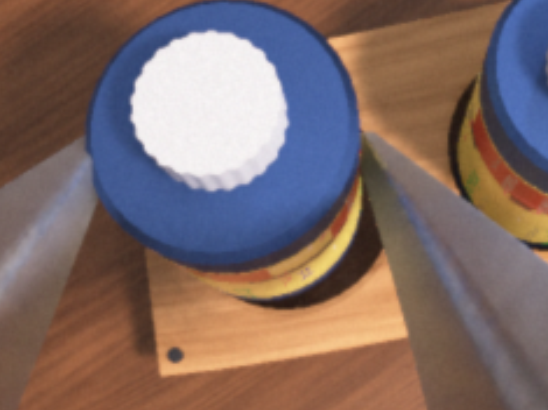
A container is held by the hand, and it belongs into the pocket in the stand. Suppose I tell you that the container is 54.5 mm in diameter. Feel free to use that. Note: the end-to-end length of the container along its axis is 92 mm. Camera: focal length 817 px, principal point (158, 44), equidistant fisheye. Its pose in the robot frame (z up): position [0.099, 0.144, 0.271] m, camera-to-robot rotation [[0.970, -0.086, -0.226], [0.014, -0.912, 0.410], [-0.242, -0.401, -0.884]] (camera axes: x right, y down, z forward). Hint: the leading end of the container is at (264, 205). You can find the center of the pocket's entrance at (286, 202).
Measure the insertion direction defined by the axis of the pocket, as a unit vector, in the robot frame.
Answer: [0.00, 0.00, -1.00]
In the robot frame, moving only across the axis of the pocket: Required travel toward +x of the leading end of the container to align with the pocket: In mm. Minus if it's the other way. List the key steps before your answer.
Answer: Move to the right ≈ 5.8 mm, along [1.00, 0.01, 0.00]
Move toward the bottom of the picture ≈ -1.8 mm, along [0.01, -1.00, 0.00]
x: 5.8 × 1.0 + -1.8 × 0.01 = 5.8 mm
So: +5.8
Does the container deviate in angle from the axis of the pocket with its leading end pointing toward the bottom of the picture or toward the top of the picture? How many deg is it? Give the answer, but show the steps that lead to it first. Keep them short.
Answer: Leading end at (264, 205)
50 mm back along its center line: (238, 161)
If it were straight, that would be at (237, 157)
The difference has a component of 3.4 px toward the bottom of the picture
At about 4.25 px/mm, that's 3.4 / 4.25 = 0.8 mm
Its rear end leans asin(0.8 / 50) = 1° that way, so its leading end points toward the top of the picture
So: 1 degree up
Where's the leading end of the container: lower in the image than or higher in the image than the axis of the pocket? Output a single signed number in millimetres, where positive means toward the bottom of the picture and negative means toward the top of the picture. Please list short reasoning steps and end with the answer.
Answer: Leading end at (264, 205), pocket at (286, 202)
Gap along the axis ≈ 5.4 mm
Pushed straight in, it lands at (266, 209)
Its miss has a component of 5.9 px toward the bottom of the picture
Scale that way ≈ 3.36 px/mm
Offset = 5.9 / 3.36 = 1.8 mm
So: +1.8
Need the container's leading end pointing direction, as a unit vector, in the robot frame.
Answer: [-0.01, 0.02, -1.00]
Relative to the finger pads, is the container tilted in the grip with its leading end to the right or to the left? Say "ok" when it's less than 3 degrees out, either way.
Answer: right
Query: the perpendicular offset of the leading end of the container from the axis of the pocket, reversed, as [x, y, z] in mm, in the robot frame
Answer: [5.8, 1.9, 0.0]
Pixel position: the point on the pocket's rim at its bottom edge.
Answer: (290, 309)
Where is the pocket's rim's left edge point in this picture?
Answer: (180, 209)
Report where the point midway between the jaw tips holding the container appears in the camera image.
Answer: (237, 142)
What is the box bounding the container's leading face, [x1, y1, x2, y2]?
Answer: [177, 121, 353, 293]
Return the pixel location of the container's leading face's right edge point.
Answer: (353, 198)
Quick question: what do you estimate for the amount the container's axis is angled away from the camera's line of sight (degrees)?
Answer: 13
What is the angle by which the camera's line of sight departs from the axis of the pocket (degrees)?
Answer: 14
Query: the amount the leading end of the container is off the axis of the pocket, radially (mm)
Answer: 6.1
